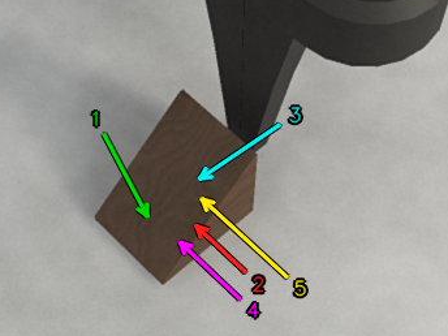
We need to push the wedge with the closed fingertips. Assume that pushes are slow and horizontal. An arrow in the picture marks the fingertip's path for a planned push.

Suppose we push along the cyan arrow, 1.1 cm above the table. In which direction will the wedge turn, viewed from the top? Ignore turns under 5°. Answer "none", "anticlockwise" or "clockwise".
none

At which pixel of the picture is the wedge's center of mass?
[186, 186]

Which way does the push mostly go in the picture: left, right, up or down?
left

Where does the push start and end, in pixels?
From [279, 125] to [200, 178]
